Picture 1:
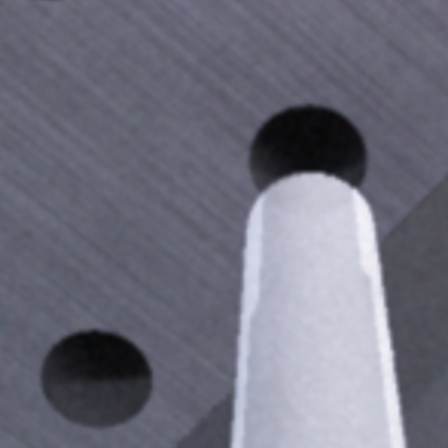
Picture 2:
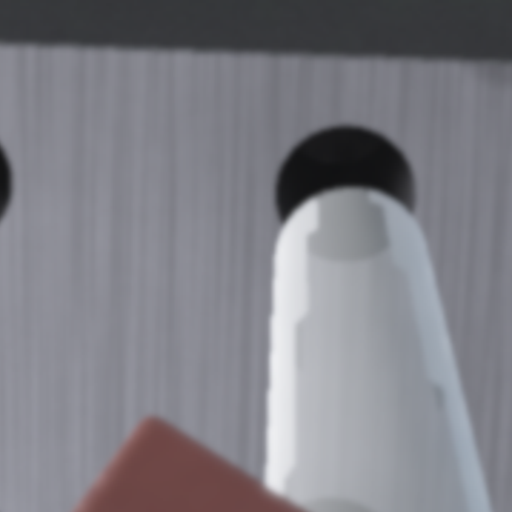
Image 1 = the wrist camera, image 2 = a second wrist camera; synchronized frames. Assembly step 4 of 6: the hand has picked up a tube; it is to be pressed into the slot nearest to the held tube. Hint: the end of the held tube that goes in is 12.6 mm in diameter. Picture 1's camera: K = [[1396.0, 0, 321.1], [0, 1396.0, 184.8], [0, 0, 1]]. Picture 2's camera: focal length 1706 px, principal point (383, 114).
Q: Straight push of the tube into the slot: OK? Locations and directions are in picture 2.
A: Yes. It's lined up and straight, so slide it straight in.
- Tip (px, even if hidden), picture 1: (310, 228)
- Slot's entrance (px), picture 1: (308, 160)
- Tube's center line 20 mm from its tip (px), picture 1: (313, 319)
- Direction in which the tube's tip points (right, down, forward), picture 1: [-0.02, -0.37, 0.93]
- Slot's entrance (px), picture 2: (345, 194)
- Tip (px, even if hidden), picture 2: (351, 258)
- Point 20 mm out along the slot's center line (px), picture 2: (352, 259)
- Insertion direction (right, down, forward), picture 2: [-0.05, -0.23, 0.97]
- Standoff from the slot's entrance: 19.5 mm
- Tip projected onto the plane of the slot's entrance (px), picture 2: (345, 194)
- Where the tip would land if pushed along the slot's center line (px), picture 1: (308, 160)
